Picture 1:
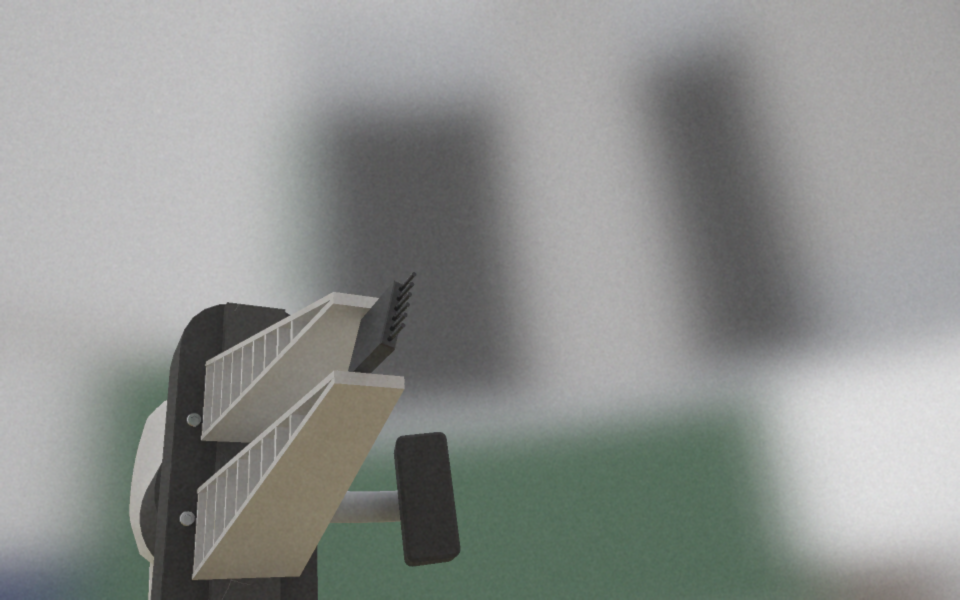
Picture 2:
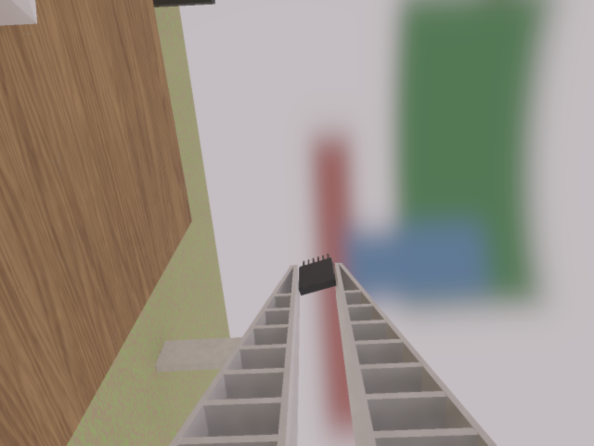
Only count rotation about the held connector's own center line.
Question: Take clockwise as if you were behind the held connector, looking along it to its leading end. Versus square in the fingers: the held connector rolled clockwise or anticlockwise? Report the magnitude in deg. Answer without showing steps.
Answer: 15° anticlockwise

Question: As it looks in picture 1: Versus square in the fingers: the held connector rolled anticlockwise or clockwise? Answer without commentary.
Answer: clockwise

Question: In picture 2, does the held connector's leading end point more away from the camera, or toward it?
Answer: away
